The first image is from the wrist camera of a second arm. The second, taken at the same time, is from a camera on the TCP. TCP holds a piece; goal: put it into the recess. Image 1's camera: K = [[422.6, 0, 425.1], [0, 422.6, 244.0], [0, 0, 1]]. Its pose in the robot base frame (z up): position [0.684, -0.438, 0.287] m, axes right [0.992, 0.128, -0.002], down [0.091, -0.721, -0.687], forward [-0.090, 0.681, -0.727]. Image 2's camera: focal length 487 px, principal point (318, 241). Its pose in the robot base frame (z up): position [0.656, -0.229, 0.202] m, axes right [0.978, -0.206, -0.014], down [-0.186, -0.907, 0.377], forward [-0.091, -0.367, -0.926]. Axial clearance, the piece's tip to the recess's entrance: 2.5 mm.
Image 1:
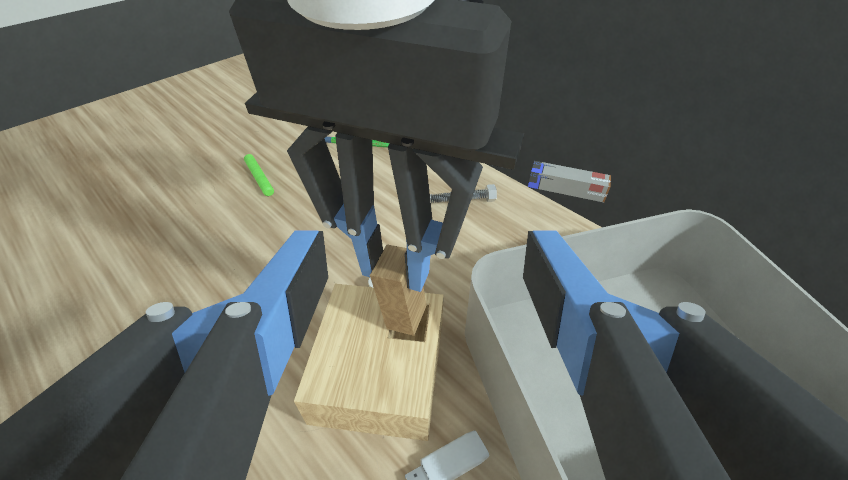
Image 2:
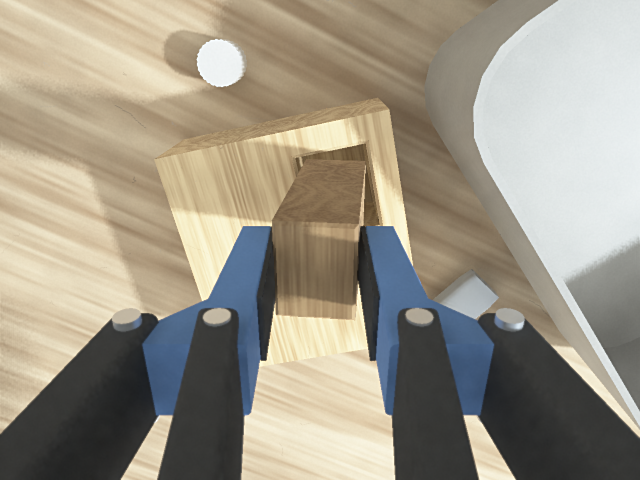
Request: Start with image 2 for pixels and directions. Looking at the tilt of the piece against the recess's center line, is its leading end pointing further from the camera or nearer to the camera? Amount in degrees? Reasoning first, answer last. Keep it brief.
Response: If it were straight, the piece would be seen about 17° from end-on
It's seen about 19° from end-on
Its rear end leans 19 - 17 = 2° further from the camera, so its leading end points nearer to the camera
=> nearer, 2°
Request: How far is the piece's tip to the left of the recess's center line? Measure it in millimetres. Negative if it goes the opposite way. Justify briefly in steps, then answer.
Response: Leading end at (335, 195), recess at (338, 193)
Gap along the axis ≈ 2.5 mm
Pushed straight in, it lands at (335, 193)
Its miss has a component of 3.4 px to the left
Scale that way ≈ 2.85 px/mm
Offset = 3.4 / 2.85 = 1.2 mm
=> 1.2
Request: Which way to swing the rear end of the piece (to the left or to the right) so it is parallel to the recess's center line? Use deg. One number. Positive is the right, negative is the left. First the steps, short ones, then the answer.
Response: Leading end at (335, 195)
50 mm back along its center line: (318, 257)
If it were straight, that would be at (339, 253)
The difference has a component of 20.6 px to the left
At about 3.97 px/mm, that's 20.6 / 3.97 = 5.2 mm
Its rear end leans asin(5.2 / 50) = 6° that way, so its leading end points to the right
=> 6
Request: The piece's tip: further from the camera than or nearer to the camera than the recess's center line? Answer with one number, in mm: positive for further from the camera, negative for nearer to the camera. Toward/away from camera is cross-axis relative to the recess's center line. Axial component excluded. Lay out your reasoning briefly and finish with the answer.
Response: Image 2: leading end at (335, 195), recess at (338, 193)
Image 1: leading end at (407, 317), recess at (408, 319)
Let g be the gap along the axis, d the offset away from image 2's camera, and s the offset to the right in image 2
s ≈ -1.2 mm
In image 2 it looks 0.8 mm out along the axis: 0.28 g + 0.96 d + 0.01 s = 0.8
In image 1 it looks 1.7 mm out along the axis: 0.55 g - 0.79 d - 0.27 s = 1.7
Solving: g = 2.6 mm, d = 0.1 mm
=> 0.1
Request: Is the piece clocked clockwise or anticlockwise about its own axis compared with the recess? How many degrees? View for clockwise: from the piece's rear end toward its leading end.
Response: clockwise, 12°
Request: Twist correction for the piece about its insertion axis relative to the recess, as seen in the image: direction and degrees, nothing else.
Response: counterclockwise 12°
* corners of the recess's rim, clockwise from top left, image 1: (395, 300), (429, 304), (423, 340), (387, 336)
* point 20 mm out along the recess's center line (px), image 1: (408, 303)
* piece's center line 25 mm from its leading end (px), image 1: (401, 295)
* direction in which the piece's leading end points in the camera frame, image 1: [0.11, 0.69, 0.72]
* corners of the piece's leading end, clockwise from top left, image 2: (309, 161), (363, 162), (360, 228), (309, 226)
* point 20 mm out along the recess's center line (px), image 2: (340, 211)
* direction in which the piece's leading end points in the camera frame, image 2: [0.12, -0.40, 0.91]
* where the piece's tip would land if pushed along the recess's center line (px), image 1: (407, 319)
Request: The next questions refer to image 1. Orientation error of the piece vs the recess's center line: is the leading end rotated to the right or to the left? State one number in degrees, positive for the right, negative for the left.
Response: 6
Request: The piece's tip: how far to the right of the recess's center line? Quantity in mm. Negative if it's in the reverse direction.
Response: -1.1
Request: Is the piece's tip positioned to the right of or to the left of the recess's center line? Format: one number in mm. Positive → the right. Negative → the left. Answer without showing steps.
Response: -1.1
